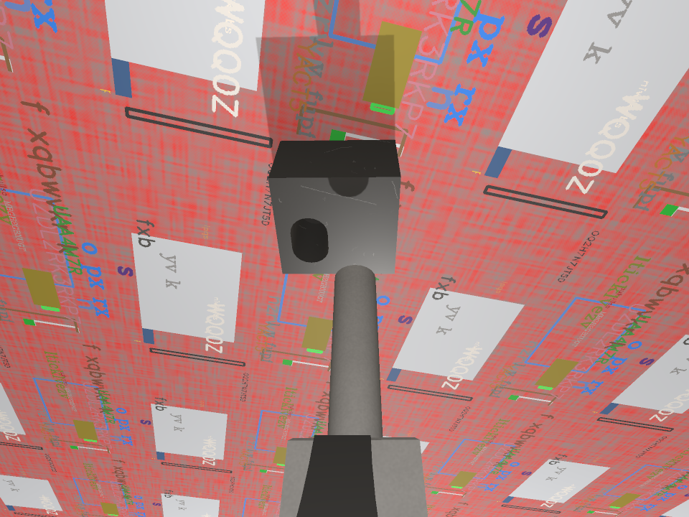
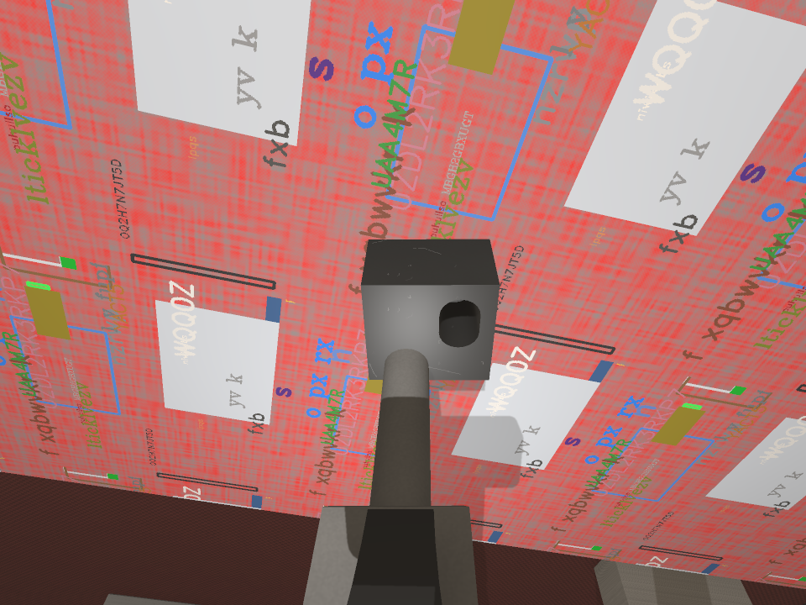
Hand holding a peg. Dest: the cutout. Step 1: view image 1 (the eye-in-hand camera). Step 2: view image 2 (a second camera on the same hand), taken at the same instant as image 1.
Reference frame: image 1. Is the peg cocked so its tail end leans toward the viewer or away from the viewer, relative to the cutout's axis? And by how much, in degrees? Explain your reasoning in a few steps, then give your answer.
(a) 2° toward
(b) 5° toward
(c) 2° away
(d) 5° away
If it were straight, the peg would be seen about 43° from end-on
It's seen about 48° from end-on
Its tail end leans 48 - 43 = 5° away from the viewer, so its tip points toward the viewer
=> d
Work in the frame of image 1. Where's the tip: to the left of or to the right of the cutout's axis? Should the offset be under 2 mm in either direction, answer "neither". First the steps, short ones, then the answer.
Tip at (355, 285), cutout at (309, 241)
Gap along the axis ≈ 26.1 mm
Pushed straight in, it lands at (355, 241)
Its miss has a component of 46.0 px to the right
Scale that way ≈ 2.48 px/mm
Offset = 46.0 / 2.48 = 18.5 mm
=> right
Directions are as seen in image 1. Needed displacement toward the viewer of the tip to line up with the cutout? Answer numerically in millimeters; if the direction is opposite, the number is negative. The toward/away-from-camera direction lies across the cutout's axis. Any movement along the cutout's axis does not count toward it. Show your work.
Image 1: tip at (355, 285), cutout at (309, 241)
Image 2: tip at (407, 374), cutout at (459, 324)
Let g be the gap along the axis, d the offset away from image 1's camera, and s the offset to the right in image 1
s ≈ 18.5 mm
In image 1 it looks 13.2 mm out along the axis: 0.61 g + 0.79 d - 0.07 s = 13.2
In image 2 it looks 14.8 mm out along the axis: 0.63 g - 0.75 d - 0.17 s = 14.8
Solving: g = 26.2 mm, d = -1.9 mm
=> -1.9
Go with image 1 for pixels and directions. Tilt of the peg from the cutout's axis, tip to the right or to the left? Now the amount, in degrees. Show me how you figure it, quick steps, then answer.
Tip at (355, 285)
50 mm back along its center line: (355, 422)
If it were straight, that would be at (354, 413)
The difference has a component of 2.7 px to the right
At about 3.69 px/mm, that's 2.7 / 3.69 = 0.7 mm
Its tail end leans asin(0.7 / 50) = 1° that way, so its tip points to the left
=> 1° left
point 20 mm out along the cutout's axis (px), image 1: (305, 273)
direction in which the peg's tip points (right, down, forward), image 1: [0.02, -0.70, 0.71]
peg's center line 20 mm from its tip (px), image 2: (405, 418)
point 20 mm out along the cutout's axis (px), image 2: (463, 362)
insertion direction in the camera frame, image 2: [0.03, -0.60, 0.80]
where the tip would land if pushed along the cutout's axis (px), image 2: (408, 324)
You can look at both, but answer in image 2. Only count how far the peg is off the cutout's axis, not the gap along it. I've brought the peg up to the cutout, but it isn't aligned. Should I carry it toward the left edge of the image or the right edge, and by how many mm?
The right edge, 18.6 mm
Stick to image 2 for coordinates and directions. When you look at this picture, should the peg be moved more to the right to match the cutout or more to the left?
right
